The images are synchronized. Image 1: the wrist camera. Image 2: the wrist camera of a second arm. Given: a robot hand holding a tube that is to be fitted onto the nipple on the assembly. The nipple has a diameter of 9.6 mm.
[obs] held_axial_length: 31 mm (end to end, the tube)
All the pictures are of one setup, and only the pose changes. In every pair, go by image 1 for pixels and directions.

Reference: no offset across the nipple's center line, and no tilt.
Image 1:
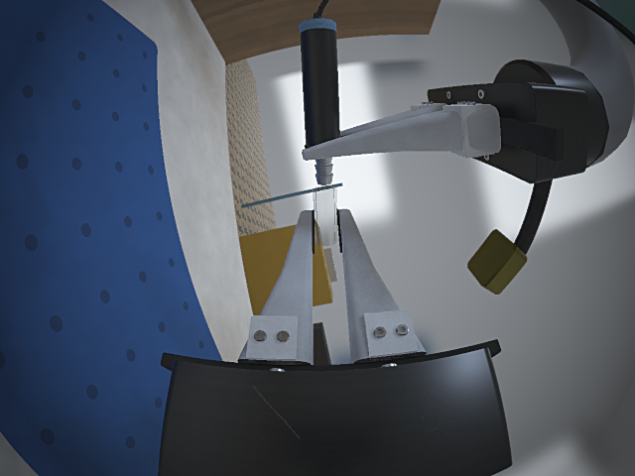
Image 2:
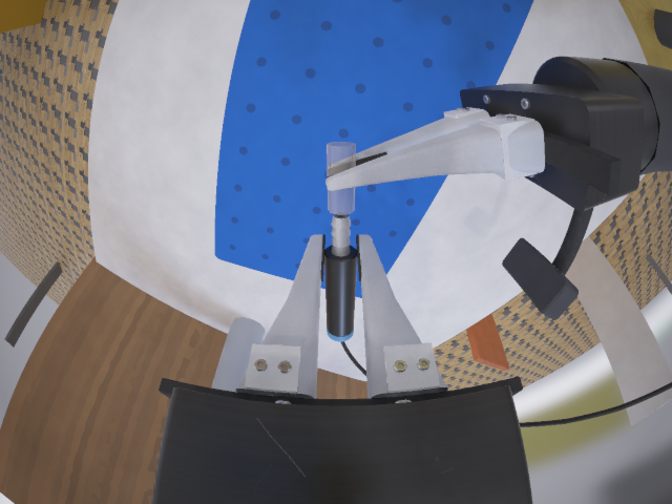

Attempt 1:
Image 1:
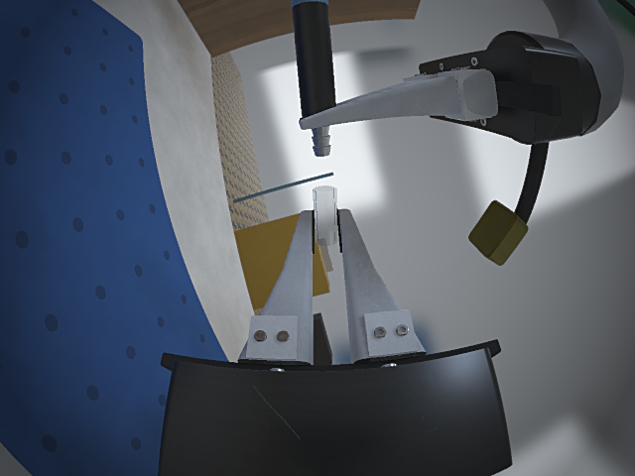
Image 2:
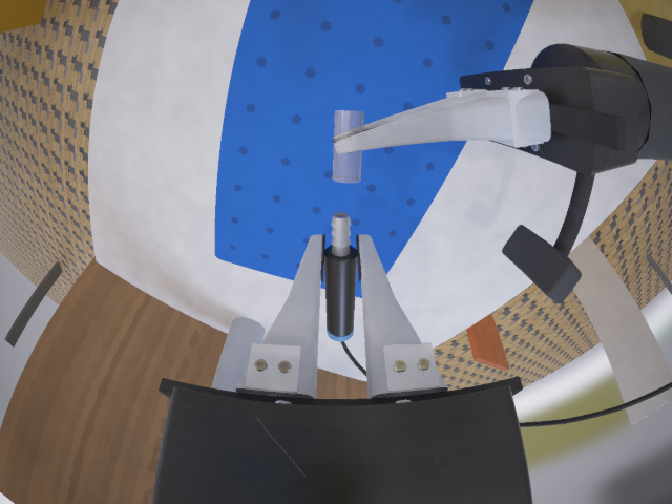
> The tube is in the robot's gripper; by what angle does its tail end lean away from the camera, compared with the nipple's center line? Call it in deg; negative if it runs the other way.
-2
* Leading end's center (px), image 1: [324, 188]

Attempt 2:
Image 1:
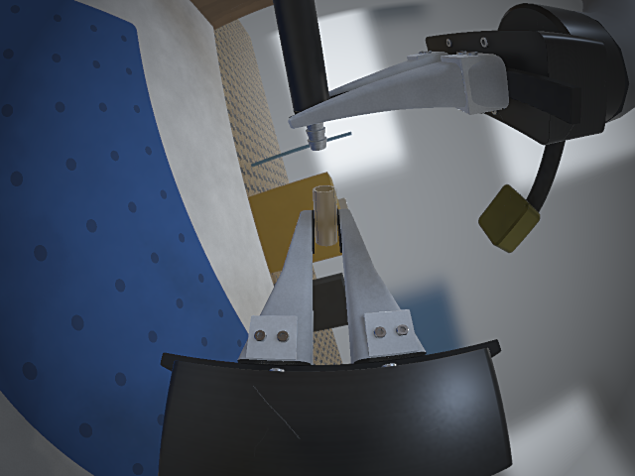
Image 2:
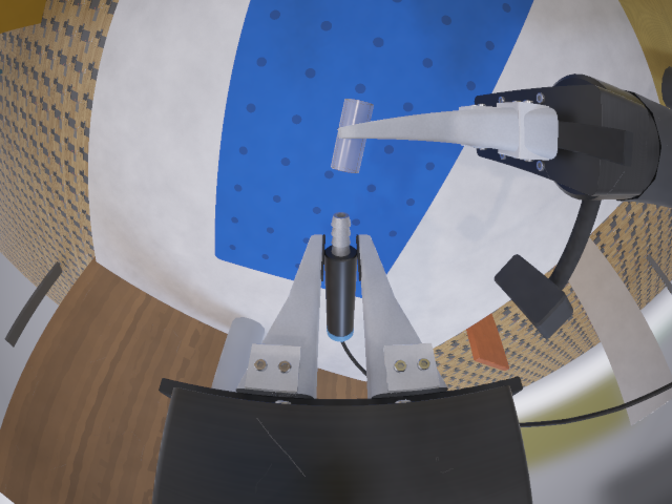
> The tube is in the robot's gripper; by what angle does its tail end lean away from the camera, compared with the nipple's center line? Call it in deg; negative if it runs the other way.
-11
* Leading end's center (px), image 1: [324, 188]

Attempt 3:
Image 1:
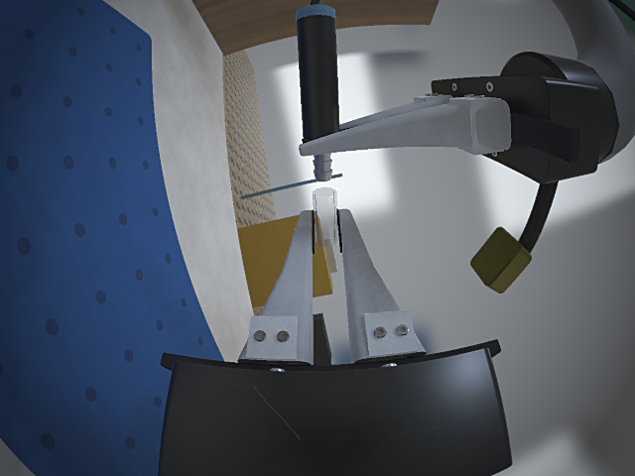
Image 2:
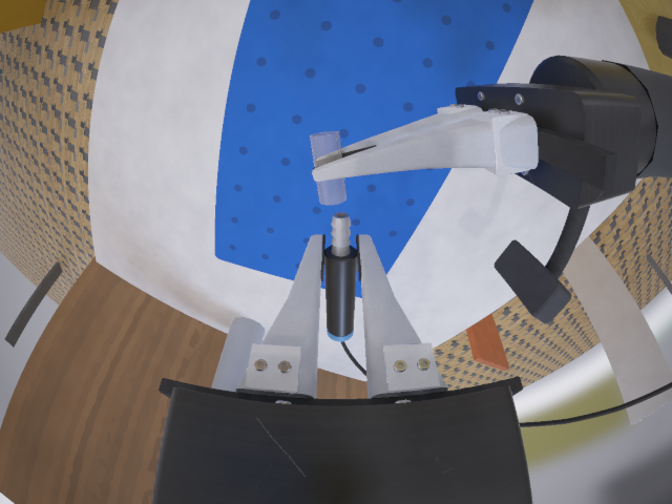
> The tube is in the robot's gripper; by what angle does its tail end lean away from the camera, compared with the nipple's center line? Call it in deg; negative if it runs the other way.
6
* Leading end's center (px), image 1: [324, 192]
